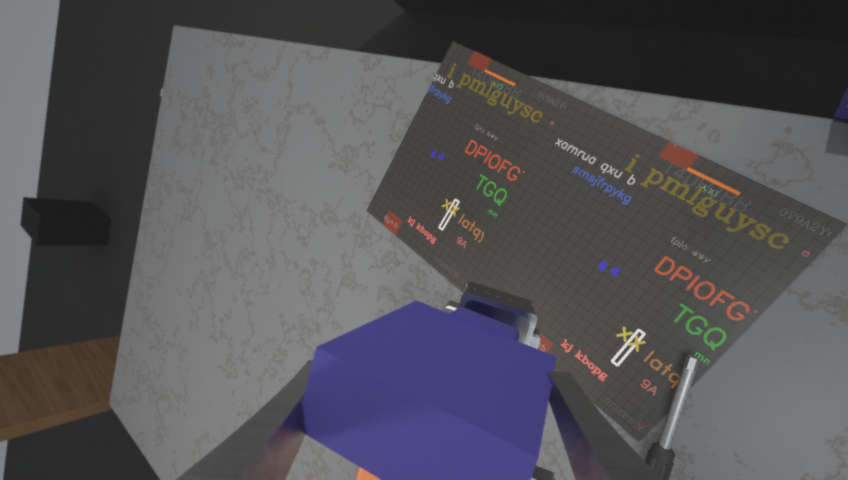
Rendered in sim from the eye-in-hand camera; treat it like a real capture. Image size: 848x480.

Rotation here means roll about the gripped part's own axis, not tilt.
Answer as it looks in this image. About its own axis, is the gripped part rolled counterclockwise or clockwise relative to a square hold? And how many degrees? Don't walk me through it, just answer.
15° clockwise
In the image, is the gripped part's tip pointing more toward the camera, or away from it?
away
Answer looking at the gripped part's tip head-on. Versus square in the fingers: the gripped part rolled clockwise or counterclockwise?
counterclockwise
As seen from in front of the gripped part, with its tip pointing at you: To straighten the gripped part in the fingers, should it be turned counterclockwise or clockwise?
clockwise
